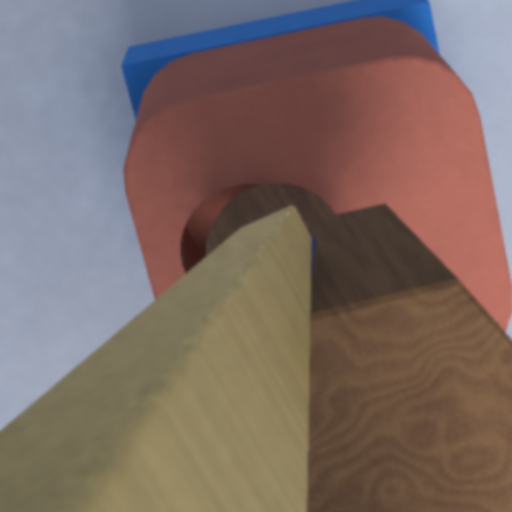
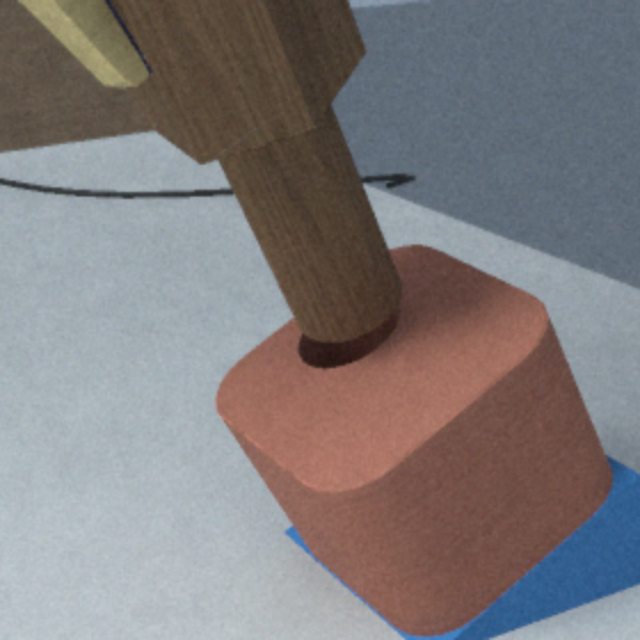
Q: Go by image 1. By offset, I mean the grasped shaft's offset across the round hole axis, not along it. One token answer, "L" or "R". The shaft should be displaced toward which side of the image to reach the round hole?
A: L
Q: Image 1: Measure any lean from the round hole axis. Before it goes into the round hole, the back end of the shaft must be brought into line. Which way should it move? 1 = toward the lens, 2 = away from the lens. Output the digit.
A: 2
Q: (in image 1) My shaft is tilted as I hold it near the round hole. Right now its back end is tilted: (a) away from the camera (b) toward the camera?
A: b
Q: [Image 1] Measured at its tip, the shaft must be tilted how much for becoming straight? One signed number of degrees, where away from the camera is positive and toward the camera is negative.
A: -2.5°
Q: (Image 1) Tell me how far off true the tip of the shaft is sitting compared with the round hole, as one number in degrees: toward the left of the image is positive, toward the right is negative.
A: 6.2°
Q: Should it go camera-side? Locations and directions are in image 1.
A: No.
